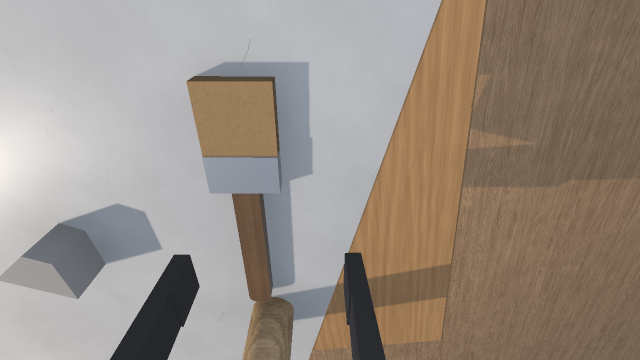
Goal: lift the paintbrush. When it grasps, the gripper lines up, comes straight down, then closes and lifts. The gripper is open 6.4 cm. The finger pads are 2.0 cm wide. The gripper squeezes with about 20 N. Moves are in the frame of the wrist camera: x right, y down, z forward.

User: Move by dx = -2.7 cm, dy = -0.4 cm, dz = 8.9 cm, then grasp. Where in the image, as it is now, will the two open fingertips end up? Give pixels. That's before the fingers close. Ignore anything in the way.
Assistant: (208, 228) and (297, 228)

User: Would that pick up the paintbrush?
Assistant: Yes
